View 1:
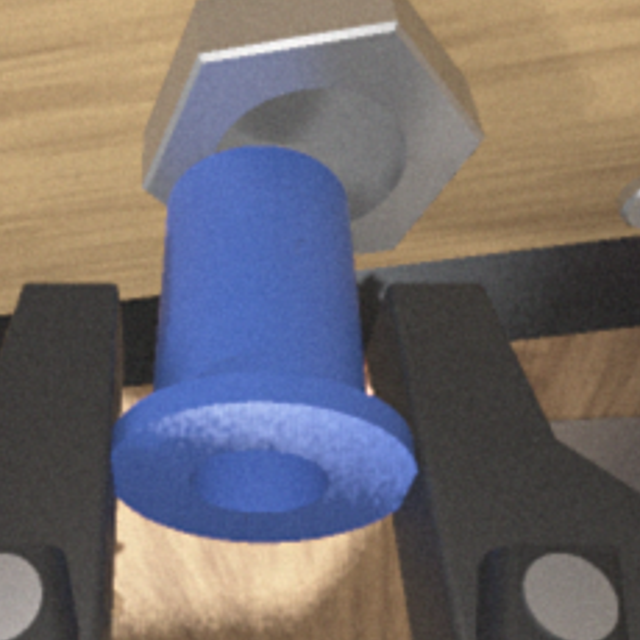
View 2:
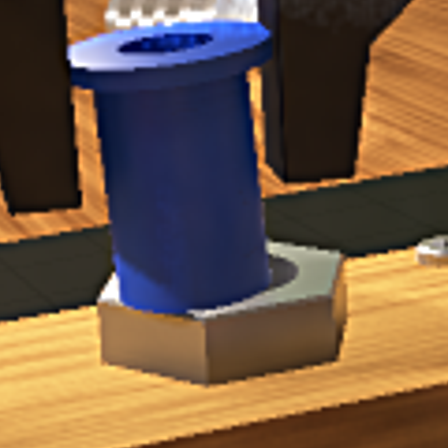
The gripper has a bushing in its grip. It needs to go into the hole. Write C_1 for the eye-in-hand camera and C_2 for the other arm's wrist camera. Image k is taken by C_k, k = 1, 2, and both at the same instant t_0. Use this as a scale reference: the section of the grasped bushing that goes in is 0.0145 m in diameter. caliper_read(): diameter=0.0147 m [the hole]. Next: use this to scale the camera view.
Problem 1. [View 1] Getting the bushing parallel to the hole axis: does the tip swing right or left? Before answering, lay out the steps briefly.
Tip at [257, 214]
20 mm back along its center line: [258, 434]
If it were straight, that would be at [274, 434]
The difference has a component of 15.1 px left
At about 15.18 px/mm, that's 15.1 / 15.18 = 1.0 mm
Its tail end leans asin(1.0 / 20) = 3° that way, so its tip points right
=> Left
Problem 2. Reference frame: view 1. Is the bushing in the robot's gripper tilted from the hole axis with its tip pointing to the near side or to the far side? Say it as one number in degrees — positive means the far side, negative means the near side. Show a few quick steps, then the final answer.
If it were straight, the bushing would be seen about 46° from end-on
It's seen about 46° from end-on
Its tail end leans 46 - 46 = 0°
=> 0
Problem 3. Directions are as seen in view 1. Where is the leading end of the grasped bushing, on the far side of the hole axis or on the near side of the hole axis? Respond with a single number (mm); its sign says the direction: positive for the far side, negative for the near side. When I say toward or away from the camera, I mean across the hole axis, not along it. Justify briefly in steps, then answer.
View 1: tip at [257, 214], hole at [308, 167]
View 2: tip at [194, 287], hole at [223, 274]
Let g be the gap along the axis, d the offset away from view 1's camera, and s the offset to the right in view 1
s ≈ -4.3 mm
In view 1 it looks 3.0 mm out along the axis: 0.69 g + 0.72 d + 0.03 s = 3.0
In view 2 it looks -1.1 mm out along the axis: 0.95 g - 0.28 d + 0.1 s = -1.1
Solving: g = 0.4 mm, d = 3.9 mm
=> +3.9
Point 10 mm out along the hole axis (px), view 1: [322, 268]
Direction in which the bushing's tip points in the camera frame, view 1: [0.05, -0.80, 0.59]
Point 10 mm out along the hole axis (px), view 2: [216, 174]
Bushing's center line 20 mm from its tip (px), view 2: [169, 81]
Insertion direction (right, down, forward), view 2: [0.07, 0.96, 0.28]
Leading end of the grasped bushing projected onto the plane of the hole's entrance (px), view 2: [195, 292]
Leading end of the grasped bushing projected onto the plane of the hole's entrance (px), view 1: [256, 210]
